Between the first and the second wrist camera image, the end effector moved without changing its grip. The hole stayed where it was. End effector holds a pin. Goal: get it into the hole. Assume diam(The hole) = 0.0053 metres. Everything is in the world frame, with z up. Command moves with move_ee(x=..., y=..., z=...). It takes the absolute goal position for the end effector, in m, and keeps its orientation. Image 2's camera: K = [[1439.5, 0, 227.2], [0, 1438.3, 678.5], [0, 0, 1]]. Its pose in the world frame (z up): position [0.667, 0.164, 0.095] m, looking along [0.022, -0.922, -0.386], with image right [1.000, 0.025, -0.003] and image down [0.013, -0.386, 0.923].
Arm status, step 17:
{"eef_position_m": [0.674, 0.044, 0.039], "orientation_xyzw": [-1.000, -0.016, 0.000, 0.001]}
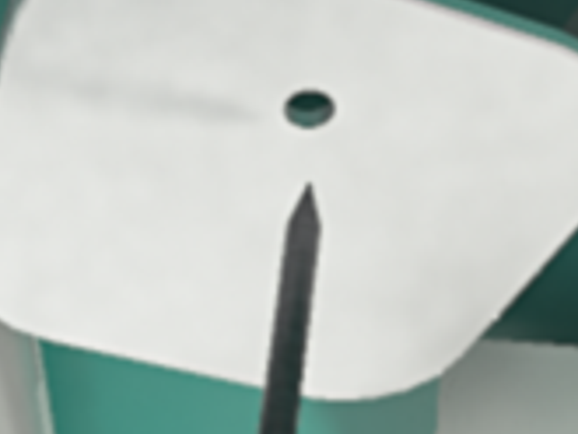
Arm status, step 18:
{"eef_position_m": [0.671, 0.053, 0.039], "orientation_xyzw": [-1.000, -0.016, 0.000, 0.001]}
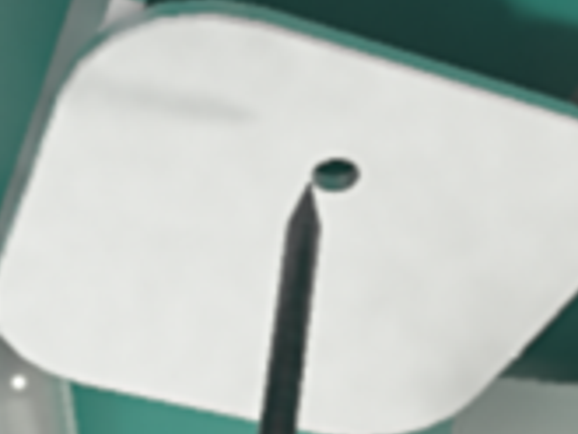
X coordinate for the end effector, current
0.671 m
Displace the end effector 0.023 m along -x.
move_ee(x=0.648, y=0.053, z=0.039)
